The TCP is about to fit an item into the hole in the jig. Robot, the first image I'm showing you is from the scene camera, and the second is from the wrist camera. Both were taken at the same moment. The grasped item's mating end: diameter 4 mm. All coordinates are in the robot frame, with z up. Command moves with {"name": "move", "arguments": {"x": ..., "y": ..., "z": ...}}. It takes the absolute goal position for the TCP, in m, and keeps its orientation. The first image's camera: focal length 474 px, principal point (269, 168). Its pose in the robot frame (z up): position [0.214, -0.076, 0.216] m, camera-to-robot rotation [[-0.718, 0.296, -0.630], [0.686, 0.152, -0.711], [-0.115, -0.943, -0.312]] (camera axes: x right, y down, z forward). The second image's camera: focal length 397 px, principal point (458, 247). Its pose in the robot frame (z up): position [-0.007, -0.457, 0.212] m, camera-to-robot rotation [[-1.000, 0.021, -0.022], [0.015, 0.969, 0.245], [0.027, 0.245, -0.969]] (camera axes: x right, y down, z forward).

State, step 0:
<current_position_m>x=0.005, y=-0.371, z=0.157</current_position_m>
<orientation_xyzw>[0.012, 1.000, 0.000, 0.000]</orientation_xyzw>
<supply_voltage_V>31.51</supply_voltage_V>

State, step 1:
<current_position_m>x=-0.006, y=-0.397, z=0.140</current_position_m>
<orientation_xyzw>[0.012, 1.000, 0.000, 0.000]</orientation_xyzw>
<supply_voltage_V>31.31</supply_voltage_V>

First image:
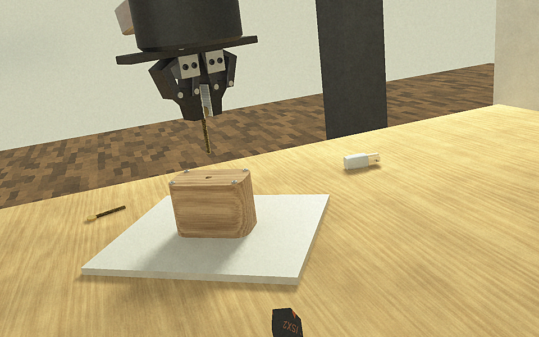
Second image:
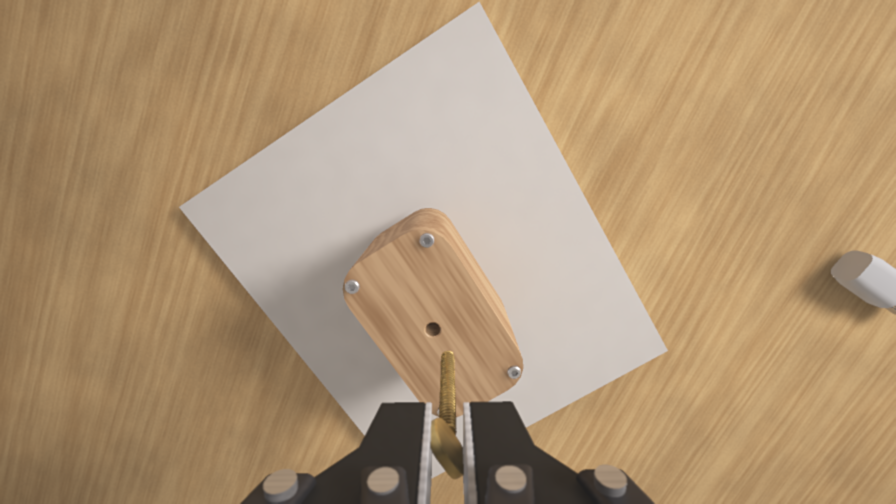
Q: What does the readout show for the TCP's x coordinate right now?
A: -0.006
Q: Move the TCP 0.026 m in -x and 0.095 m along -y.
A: {"name": "move", "arguments": {"x": -0.032, "y": -0.492, "z": 0.140}}
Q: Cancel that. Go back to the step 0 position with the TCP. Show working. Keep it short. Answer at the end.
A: Now at x=-0.006, y=-0.397, z=0.140
Move by x=0.011, y=0.026, z=0.017
x: -0.006 + 0.011 = 0.005
y: -0.397 + 0.026 = -0.371
z: 0.140 + 0.017 = 0.157
Final answer: {"name": "move", "arguments": {"x": 0.005, "y": -0.371, "z": 0.157}}
